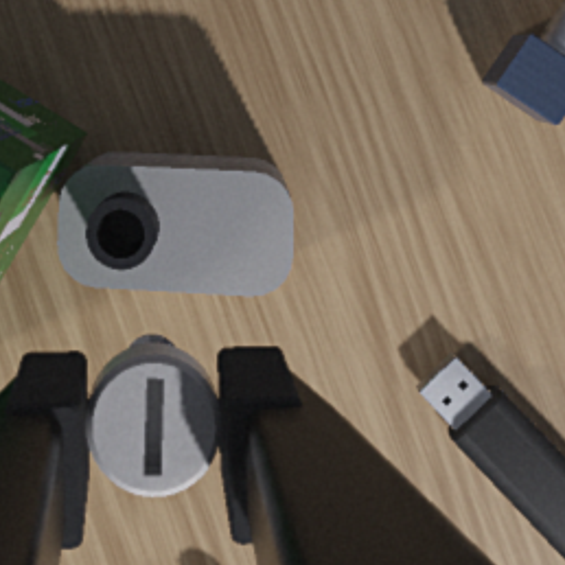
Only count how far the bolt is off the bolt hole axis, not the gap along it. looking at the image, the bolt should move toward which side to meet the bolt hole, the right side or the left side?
the left side
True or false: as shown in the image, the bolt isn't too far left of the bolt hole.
True
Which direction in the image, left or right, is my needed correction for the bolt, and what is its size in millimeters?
Left, 10.3 mm
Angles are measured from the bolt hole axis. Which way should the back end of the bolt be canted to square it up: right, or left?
It should be canted left.
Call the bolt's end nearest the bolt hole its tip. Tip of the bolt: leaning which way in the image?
Left
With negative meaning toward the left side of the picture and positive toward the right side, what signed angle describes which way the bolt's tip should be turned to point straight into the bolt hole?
+5°
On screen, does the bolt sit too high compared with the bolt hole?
No
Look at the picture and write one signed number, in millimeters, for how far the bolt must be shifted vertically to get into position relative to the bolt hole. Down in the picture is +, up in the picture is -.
-14.2 mm
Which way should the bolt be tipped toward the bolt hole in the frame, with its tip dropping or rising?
rising
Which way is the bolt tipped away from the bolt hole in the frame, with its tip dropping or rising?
dropping
